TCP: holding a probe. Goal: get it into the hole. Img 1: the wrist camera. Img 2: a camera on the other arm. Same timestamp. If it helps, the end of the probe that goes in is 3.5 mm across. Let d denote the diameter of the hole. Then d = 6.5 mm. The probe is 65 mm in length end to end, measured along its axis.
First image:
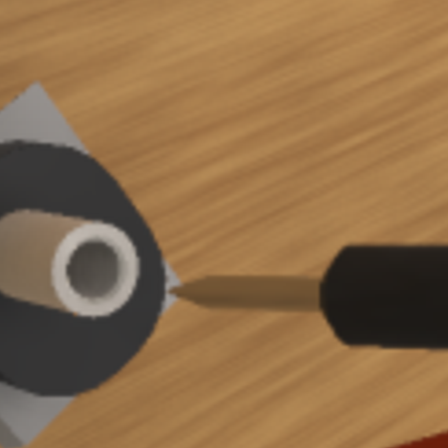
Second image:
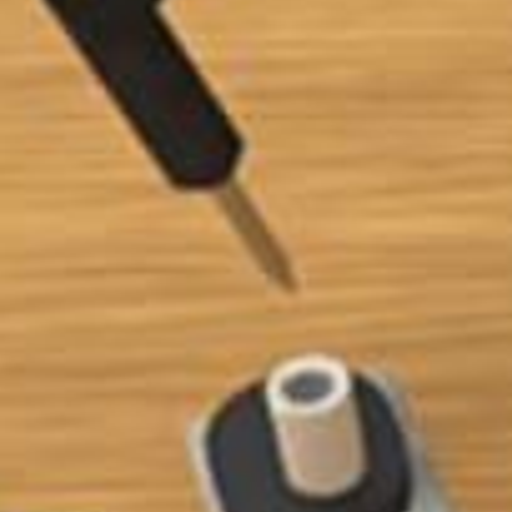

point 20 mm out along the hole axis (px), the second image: [281, 266]

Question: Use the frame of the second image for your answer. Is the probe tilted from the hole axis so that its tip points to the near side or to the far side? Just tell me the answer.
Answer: near side

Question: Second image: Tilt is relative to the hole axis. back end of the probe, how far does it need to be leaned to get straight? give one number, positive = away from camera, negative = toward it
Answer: -5°
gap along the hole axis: 15.3 mm

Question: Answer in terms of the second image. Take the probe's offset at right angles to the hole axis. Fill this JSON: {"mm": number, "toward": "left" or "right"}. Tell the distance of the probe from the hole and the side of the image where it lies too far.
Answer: {"mm": 0.9, "toward": "right"}

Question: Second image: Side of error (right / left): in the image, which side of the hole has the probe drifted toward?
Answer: Right

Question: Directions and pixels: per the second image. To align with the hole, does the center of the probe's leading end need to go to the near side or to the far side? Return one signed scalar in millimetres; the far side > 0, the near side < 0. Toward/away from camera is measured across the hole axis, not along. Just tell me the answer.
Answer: 0.2

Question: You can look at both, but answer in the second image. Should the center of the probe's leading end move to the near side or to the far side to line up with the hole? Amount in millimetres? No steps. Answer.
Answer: 0.2 mm to the far side
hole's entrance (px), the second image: [307, 384]
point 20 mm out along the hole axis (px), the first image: [203, 293]
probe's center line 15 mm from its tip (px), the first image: [292, 294]
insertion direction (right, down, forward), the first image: [-0.75, -0.16, 0.64]
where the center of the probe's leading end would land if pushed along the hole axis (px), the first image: [88, 273]
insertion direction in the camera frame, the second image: [0.11, 0.70, 0.70]
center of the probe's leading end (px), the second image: [295, 294]
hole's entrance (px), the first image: [96, 270]
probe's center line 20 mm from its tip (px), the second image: [215, 174]
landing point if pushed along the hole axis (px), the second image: [315, 384]

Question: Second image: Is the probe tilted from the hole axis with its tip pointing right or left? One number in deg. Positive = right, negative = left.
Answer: 18

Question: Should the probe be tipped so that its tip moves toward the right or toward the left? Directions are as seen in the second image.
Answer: Its tip should move toward the left.
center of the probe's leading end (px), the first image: [169, 291]
